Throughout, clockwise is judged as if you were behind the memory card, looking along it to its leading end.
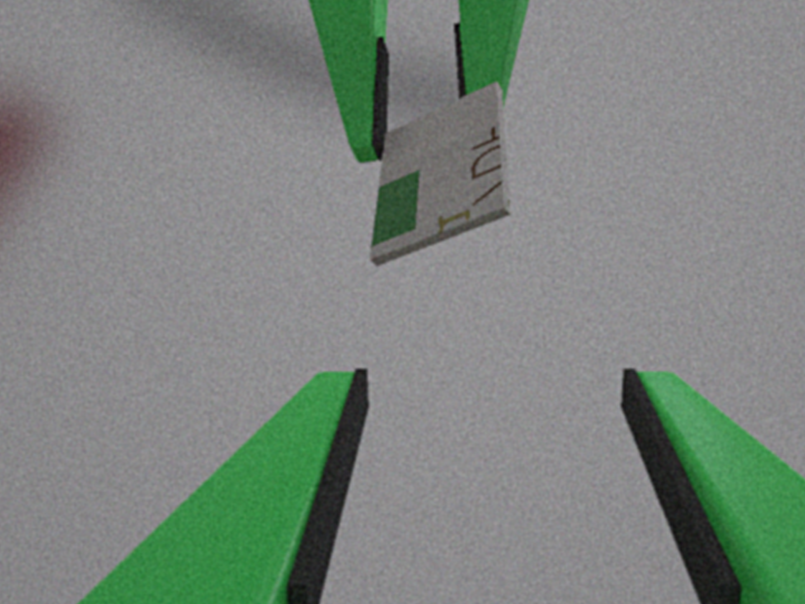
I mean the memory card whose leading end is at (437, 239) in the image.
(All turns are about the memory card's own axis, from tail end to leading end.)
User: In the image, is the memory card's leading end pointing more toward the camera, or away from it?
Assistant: Toward
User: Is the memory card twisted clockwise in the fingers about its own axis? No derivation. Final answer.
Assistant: Yes
